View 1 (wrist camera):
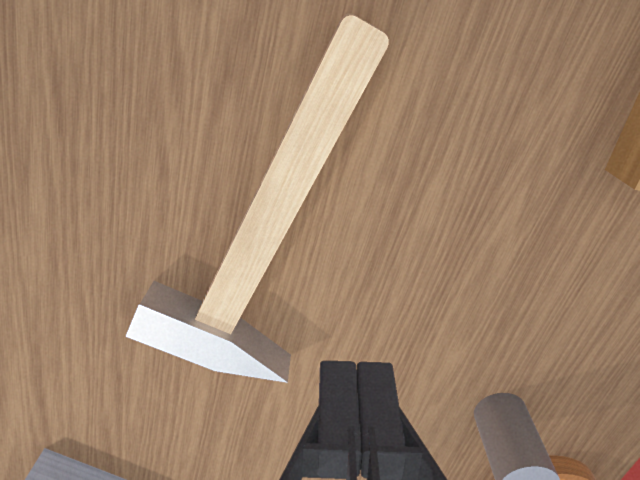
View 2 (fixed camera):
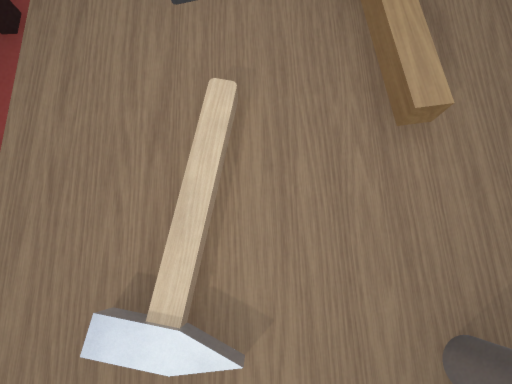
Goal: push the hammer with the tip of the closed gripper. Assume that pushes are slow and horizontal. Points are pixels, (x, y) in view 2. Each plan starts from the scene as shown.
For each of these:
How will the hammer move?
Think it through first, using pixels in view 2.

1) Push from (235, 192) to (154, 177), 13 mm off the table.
Center of mass: (161, 323)
Looking along the push, its line passes 109 mm right of the center of mass.
Pushing on the right turns it counterclockwise.
Answer: It slides, and turns counterclockwise by about 30° (seen from above).

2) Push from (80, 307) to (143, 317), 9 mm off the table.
Center of mass: (161, 323)
Looking along the push, its line passes 1 mm left of the center of mass.
That leaves almost no lever to turn it.
Answer: It slides along with almost no turn.
